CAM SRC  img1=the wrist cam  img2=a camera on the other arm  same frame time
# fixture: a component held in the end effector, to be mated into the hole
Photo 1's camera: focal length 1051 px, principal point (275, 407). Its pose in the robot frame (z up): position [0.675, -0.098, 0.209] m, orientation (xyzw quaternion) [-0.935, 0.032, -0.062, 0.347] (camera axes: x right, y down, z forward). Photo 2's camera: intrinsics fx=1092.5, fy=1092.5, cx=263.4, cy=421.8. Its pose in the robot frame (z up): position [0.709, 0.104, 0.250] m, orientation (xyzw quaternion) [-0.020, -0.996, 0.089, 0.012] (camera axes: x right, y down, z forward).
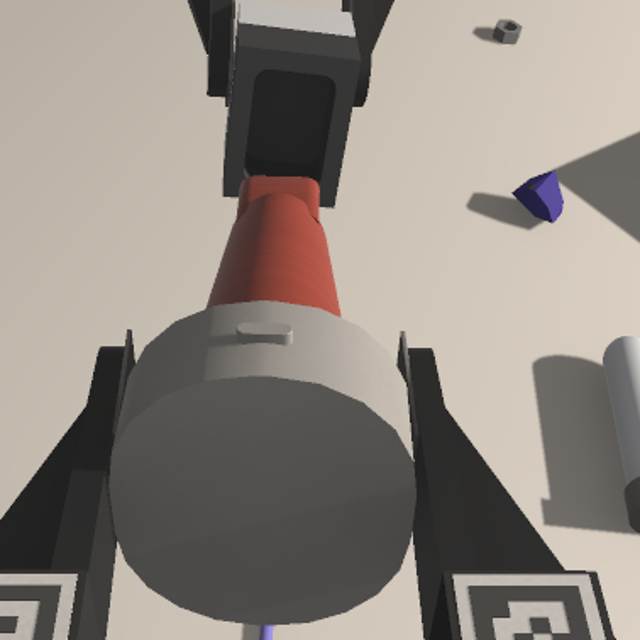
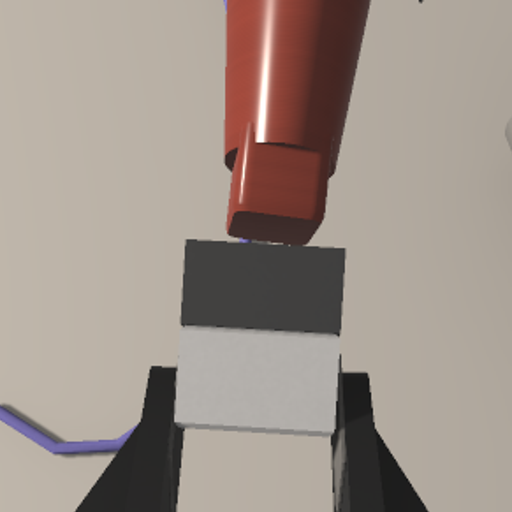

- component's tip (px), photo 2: (272, 229)
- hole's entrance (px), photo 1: (288, 131)
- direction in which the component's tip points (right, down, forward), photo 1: [0.03, -0.65, 0.76]
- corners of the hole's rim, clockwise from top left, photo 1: (255, 67), (338, 77), (319, 190), (242, 181)
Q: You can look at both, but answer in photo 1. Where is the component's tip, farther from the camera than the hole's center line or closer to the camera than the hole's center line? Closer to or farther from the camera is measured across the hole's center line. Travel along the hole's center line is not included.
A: farther
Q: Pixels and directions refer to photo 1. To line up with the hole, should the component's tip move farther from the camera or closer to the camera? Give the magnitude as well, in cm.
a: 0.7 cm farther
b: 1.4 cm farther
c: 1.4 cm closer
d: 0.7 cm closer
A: c
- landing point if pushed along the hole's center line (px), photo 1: (278, 207)
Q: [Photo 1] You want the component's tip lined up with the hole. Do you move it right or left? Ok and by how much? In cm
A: 0.3 cm right
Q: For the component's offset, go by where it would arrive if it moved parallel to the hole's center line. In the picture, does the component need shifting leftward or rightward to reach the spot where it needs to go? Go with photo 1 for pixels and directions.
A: It needs shifting rightward.
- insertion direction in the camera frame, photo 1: [-0.02, -0.63, 0.78]
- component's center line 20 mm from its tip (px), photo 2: (286, 101)
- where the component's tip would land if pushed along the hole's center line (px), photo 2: (269, 275)
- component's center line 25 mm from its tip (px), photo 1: (274, 309)
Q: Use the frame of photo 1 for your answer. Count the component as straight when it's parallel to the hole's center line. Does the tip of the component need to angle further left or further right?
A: Further left
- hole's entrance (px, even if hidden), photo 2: (268, 260)
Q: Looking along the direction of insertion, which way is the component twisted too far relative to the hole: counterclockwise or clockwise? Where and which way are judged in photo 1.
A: counterclockwise
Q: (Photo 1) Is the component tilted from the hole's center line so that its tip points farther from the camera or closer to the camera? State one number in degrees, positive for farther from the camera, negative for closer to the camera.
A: -2
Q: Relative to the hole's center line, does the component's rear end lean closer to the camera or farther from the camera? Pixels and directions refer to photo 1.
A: farther
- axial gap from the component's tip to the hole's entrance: 0.7 cm
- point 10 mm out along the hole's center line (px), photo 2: (272, 188)
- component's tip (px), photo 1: (279, 226)
